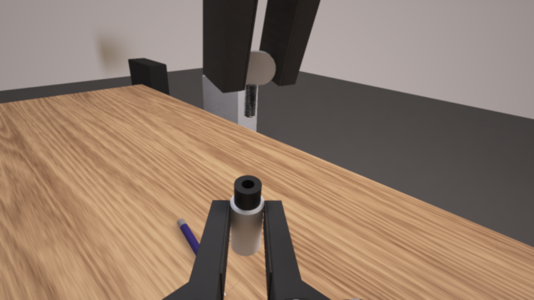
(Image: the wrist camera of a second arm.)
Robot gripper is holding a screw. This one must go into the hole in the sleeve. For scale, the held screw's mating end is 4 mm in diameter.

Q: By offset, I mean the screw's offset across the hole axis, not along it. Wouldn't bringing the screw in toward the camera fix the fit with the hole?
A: Yes
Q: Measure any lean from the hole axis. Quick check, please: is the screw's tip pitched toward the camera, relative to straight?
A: Yes
